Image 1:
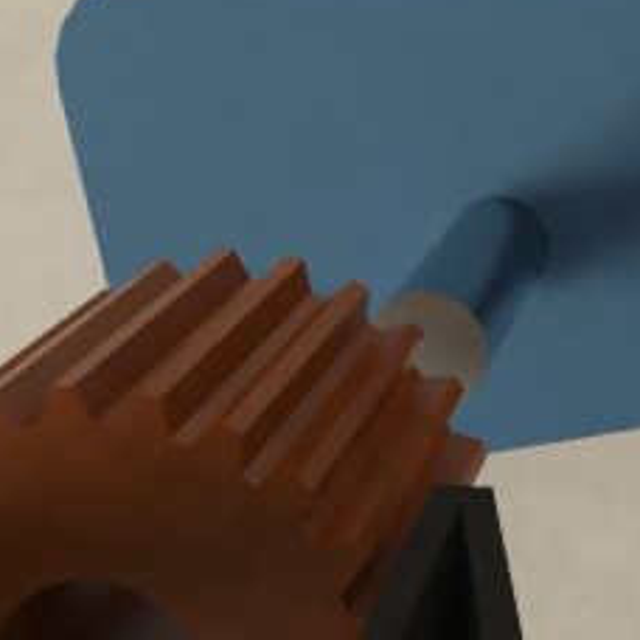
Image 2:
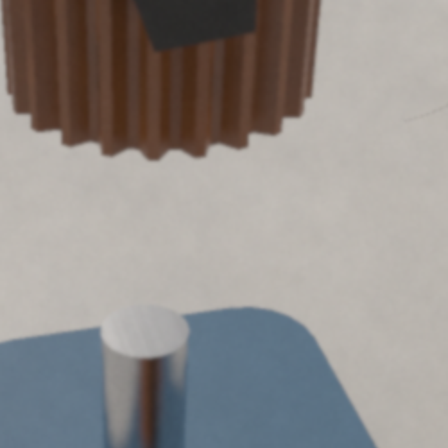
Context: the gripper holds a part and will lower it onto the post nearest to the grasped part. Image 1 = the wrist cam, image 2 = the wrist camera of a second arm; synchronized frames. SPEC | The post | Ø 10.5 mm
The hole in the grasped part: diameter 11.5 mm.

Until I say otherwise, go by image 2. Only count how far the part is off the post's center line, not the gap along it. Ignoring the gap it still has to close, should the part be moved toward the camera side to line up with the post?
Yes
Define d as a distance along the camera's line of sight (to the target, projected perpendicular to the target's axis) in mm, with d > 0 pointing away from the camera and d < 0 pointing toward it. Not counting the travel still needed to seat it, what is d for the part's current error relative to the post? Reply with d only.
4.6
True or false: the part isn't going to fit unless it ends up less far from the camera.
True
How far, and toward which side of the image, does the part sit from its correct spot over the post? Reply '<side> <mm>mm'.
right 1.3mm
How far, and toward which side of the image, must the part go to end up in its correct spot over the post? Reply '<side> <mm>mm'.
left 1.3mm
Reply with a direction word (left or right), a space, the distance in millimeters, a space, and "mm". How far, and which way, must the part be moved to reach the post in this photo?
left 1.3 mm
